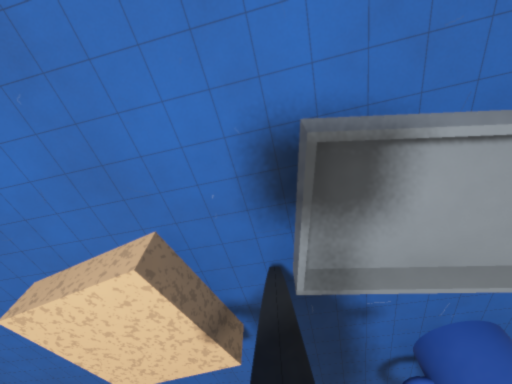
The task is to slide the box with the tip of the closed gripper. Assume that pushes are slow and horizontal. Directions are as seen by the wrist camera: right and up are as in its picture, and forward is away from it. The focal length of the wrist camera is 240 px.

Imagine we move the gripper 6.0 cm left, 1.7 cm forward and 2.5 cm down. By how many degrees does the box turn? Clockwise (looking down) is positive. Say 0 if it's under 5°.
0

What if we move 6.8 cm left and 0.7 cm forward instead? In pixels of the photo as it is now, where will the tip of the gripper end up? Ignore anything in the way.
[170, 265]

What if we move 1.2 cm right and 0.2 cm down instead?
[293, 271]

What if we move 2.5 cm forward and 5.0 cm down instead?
[271, 325]

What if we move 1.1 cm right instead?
[292, 269]
